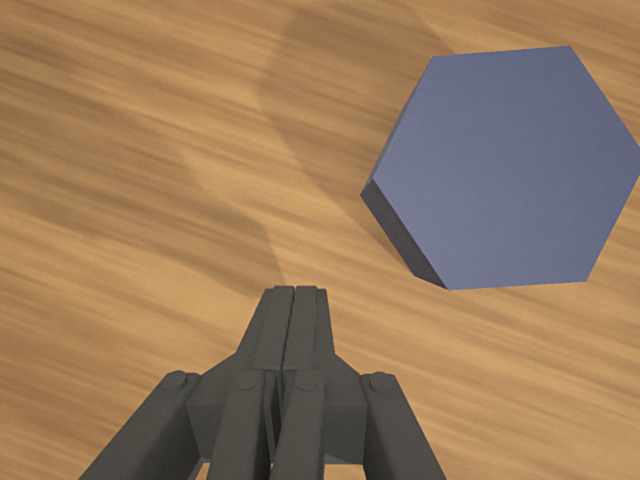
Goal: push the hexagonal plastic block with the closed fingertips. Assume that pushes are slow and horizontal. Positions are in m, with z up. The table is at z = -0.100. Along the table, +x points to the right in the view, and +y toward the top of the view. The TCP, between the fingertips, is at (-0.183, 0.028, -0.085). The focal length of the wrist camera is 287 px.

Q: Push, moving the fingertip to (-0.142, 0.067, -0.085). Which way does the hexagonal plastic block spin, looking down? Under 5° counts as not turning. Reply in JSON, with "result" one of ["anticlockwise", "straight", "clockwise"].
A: {"result": "clockwise"}

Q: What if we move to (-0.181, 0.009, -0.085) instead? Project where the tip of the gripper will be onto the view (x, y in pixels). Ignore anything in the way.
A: (301, 367)
